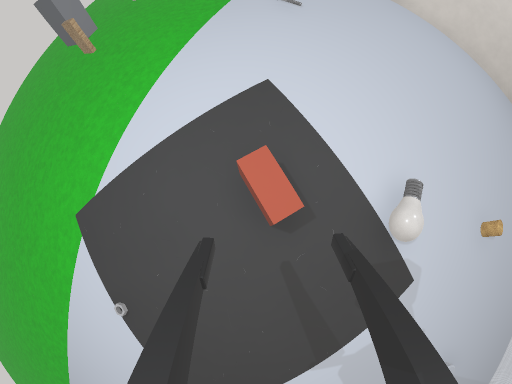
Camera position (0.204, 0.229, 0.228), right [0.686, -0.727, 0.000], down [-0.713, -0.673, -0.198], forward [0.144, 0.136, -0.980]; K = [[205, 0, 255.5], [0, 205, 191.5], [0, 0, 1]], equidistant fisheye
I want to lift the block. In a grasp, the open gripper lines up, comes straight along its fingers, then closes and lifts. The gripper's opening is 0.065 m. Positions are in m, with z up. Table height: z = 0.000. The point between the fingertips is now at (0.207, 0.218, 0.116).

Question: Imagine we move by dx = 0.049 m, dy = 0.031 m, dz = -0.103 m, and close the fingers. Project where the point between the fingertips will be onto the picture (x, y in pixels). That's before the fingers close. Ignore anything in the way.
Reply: (275, 185)

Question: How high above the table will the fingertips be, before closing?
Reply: 0.013 m

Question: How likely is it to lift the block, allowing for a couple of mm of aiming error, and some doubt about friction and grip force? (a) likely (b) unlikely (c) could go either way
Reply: a
